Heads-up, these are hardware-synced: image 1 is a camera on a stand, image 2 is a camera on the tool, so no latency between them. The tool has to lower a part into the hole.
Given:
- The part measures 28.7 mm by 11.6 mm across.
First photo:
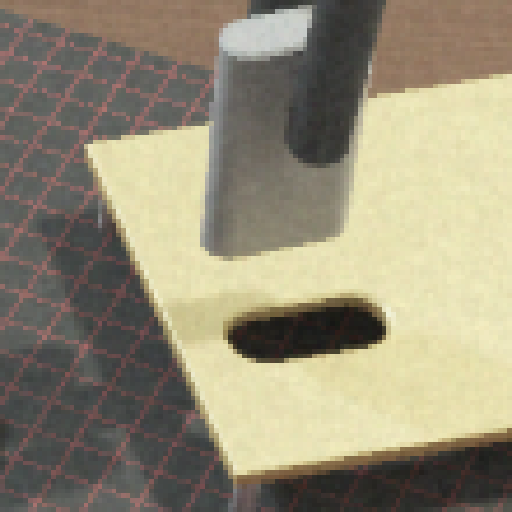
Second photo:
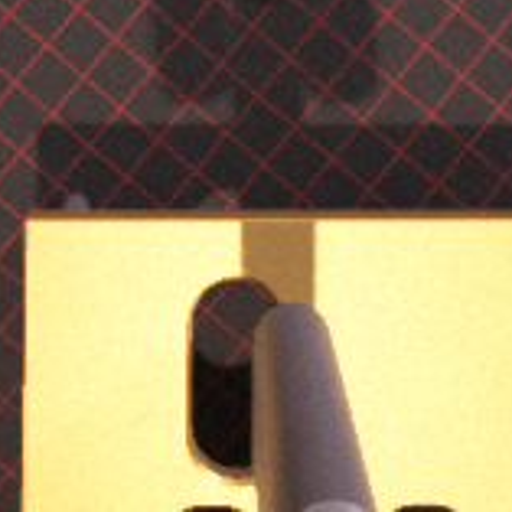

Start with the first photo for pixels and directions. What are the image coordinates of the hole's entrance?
[308, 326]
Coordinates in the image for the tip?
[273, 233]
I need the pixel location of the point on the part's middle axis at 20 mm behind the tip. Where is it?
[283, 149]
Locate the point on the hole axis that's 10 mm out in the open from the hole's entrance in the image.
[317, 287]
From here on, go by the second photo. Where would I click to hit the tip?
[292, 401]
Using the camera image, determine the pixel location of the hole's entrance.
[237, 381]
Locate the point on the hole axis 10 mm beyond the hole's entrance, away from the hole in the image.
[237, 418]
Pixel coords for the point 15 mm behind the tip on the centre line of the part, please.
[302, 462]
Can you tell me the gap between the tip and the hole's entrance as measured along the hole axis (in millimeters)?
18.4
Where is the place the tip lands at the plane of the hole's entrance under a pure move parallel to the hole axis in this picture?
[285, 334]
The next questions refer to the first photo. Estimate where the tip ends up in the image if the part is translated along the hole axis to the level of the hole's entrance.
[258, 305]
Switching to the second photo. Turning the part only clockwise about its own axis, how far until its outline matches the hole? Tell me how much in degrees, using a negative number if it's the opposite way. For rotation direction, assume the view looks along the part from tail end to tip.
0
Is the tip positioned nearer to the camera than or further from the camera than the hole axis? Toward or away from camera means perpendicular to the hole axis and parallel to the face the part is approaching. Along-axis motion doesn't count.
nearer
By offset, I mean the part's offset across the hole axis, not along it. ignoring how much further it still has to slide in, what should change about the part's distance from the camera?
make it farther
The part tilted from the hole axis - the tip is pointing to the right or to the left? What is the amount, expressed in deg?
2 degrees left
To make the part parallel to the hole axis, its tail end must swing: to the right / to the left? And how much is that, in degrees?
2 degrees left
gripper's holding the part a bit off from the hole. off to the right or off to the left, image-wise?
to the right
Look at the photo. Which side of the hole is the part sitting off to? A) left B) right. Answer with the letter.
B
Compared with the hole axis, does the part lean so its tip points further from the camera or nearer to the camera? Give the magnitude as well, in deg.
3 degrees further
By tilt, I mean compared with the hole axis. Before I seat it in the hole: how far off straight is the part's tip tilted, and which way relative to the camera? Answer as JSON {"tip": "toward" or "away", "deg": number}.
{"tip": "away", "deg": 3}
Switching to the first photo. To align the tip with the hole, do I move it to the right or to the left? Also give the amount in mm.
10.3 mm right
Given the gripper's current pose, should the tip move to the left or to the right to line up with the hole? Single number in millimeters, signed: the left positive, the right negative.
-10.3
